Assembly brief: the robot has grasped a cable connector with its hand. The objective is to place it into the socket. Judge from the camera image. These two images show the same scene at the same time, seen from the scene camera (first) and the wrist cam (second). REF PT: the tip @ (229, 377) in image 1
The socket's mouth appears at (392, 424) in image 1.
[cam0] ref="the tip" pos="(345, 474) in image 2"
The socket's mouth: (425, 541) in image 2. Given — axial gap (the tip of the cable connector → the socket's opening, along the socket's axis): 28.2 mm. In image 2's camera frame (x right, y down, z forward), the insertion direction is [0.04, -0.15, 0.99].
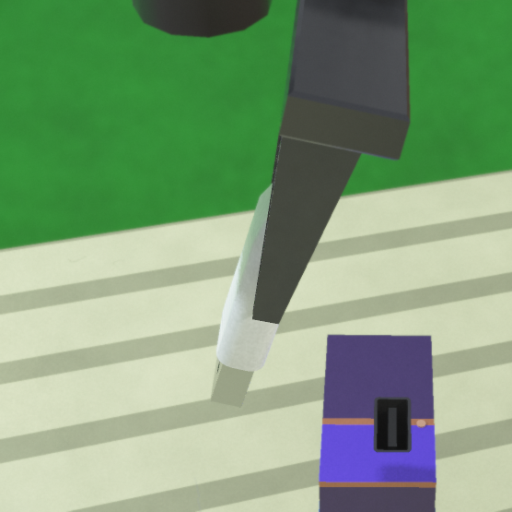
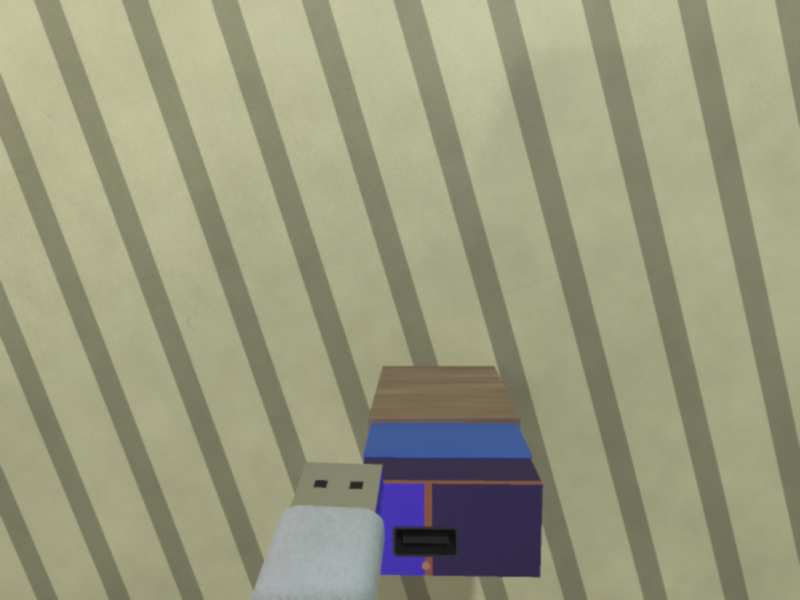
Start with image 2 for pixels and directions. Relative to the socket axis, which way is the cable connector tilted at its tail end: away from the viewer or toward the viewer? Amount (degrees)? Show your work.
Tip at (345, 474)
20 mm back along its center line: (321, 574)
If it were straight, that would be at (324, 542)
The difference has a component of 36.3 px away from the viewer
At about 6.32 px/mm, that's 36.3 / 6.32 = 5.7 mm
Its tail end leans asin(5.7 / 20) = 17° that way, so its tip points toward the viewer
=> 17° away

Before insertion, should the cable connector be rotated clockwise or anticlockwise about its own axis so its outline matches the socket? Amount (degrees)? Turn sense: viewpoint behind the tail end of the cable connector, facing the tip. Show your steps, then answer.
Across its tip, its midline runs from (307, 473) to (383, 476)
Matched to the socket, that would run from (307, 473) to (383, 476)
So it's rolled about 0°
=> 0°

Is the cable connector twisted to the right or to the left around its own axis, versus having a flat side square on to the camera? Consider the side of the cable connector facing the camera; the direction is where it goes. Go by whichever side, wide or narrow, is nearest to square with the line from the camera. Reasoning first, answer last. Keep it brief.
Across its tip, its midline runs from (307, 473) to (383, 476)
Square to the camera, that would run from (307, 466) to (382, 483)
So it's rolled about 14° to the left
=> Left

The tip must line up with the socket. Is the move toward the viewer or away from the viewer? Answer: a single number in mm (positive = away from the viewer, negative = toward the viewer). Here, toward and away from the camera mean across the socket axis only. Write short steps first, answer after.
Image 2: tip at (345, 474), socket at (425, 541)
Image 1: tip at (229, 377), socket at (392, 424)
Let g be the gap along the axis, d the offset away from image 2's camera, and s the offset to the right in image 2
s ≈ -18.0 mm
In image 2 it looks -10.8 mm out along the axis: 0.55 g + 0.83 d + 0.1 s = -10.8
In image 1 it looks 8.2 mm out along the axis: 0.68 g - 0.07 d + 0.73 s = 8.2
Solving: g = 28.3 mm, d = -29.6 mm
=> 29.6

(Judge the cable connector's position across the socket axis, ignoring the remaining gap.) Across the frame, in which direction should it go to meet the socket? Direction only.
right

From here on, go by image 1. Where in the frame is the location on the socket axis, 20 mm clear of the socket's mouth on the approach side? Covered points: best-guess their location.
(394, 357)

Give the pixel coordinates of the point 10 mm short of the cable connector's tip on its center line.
(241, 342)

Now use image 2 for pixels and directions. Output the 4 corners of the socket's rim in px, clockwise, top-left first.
(395, 528), (455, 529), (455, 554), (395, 554)

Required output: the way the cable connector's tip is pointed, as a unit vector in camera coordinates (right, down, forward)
[0.08, -0.42, 0.90]

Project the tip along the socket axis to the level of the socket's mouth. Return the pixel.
(363, 417)

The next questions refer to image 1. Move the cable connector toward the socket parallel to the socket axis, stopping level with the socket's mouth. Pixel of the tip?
(237, 475)

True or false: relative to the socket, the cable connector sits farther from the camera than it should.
False

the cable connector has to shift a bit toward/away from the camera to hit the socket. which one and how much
away, 12.2 mm
